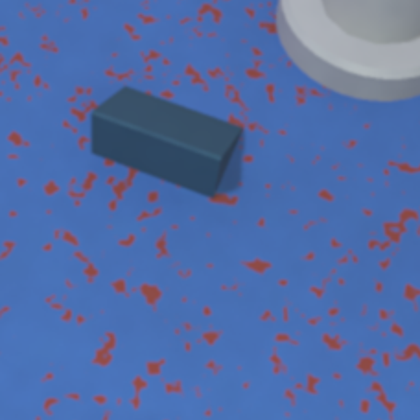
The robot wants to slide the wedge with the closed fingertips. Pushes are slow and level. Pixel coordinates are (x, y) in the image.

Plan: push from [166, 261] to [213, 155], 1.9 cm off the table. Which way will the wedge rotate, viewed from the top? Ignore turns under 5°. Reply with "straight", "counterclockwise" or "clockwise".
counterclockwise
